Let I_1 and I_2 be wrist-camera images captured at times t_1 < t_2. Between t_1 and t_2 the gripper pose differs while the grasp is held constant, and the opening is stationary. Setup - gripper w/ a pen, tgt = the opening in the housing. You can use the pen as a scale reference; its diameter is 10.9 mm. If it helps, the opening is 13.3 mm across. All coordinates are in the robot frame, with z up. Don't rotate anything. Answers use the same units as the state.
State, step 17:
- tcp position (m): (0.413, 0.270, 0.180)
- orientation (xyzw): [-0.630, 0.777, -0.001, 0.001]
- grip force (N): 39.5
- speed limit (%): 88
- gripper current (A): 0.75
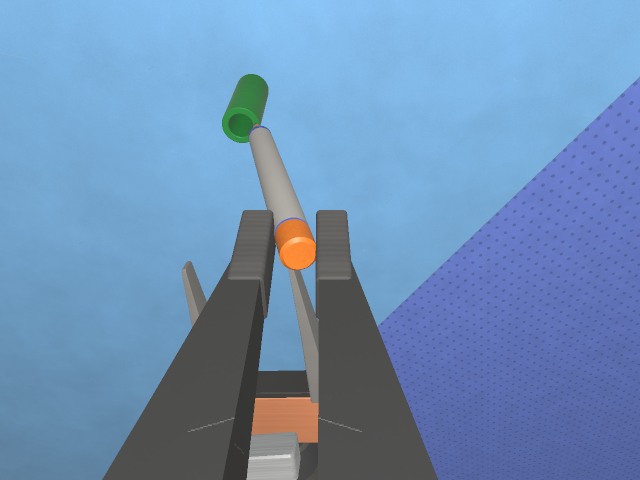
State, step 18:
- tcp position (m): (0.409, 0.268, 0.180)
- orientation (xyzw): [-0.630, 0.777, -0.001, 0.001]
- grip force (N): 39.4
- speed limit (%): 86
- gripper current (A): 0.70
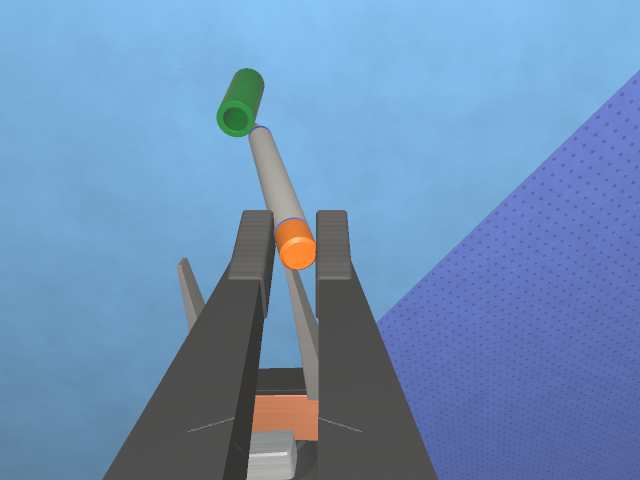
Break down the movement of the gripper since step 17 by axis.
(-0.004, -0.002, 0.000)
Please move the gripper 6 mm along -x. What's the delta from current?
(-0.006, 0.000, 0.000)
